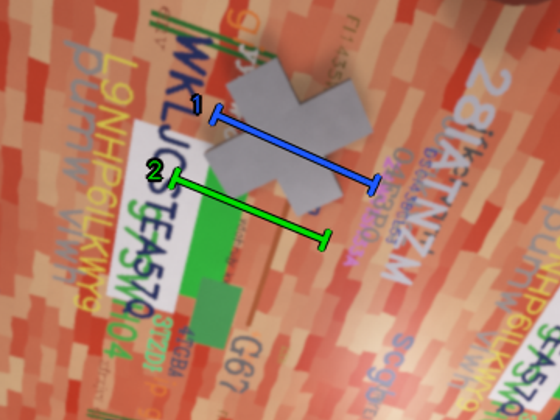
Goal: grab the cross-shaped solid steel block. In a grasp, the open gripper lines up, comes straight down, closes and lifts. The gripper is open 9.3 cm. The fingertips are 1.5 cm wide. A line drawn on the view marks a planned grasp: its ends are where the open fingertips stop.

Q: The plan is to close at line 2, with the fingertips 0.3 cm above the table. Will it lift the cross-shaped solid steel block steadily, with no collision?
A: No.
